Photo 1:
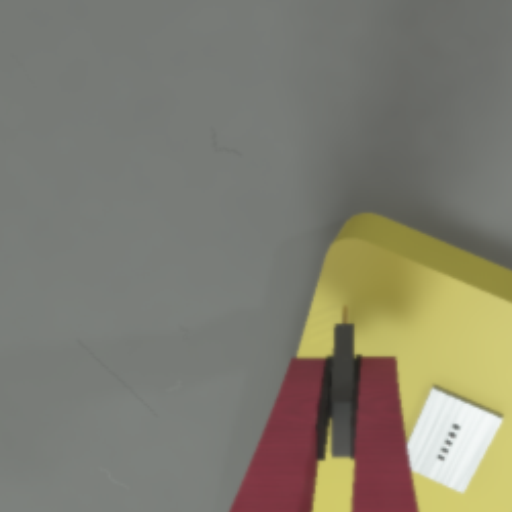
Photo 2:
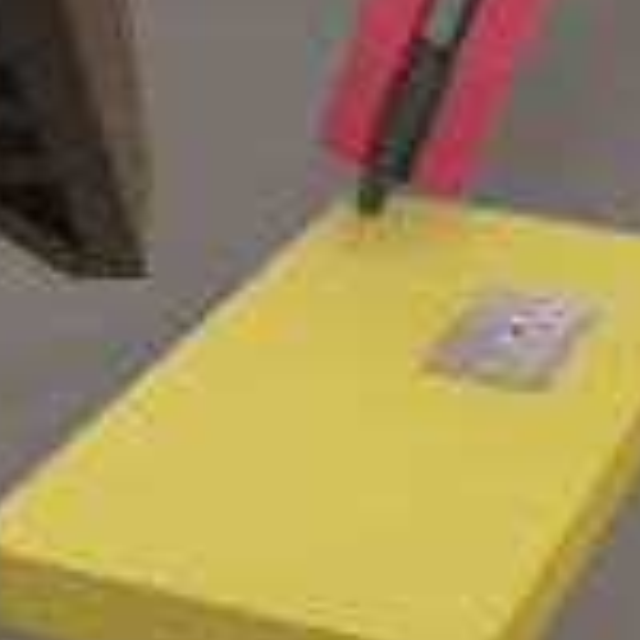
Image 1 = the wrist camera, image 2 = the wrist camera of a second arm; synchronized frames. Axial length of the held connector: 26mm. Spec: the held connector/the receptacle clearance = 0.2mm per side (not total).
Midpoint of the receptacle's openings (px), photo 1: (448, 442)
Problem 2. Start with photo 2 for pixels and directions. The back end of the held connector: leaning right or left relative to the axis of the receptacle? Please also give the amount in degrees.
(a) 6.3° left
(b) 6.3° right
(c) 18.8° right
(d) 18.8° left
c
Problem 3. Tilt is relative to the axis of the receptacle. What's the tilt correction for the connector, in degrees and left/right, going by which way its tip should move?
18.8° right
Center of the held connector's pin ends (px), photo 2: (354, 238)
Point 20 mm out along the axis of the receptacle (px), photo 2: (524, 171)
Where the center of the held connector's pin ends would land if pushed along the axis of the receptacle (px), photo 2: (353, 240)
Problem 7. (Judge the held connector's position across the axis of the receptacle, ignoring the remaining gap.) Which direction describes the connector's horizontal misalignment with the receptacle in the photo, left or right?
Left
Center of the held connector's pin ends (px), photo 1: (345, 328)
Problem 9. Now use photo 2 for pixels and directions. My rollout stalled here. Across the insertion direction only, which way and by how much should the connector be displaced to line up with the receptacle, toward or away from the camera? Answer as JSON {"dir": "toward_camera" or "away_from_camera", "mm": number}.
{"dir": "toward_camera", "mm": 25}
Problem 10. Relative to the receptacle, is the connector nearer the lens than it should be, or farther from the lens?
Farther
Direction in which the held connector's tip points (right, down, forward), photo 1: [0.00, -0.56, 0.83]
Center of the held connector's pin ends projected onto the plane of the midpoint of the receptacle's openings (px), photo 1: (345, 327)
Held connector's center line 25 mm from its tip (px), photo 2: (426, 64)
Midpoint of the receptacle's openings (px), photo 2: (513, 331)
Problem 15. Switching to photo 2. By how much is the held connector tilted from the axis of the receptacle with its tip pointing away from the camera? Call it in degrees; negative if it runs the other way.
0.8
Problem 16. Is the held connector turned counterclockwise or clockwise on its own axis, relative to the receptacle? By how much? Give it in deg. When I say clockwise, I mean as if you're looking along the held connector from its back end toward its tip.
Counterclockwise, 13.9°
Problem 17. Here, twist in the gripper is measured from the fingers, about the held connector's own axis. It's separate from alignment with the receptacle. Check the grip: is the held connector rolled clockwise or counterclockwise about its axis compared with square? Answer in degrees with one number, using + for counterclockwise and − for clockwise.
-2.3
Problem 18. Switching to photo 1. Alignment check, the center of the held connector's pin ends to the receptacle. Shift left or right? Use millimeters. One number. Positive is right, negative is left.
27
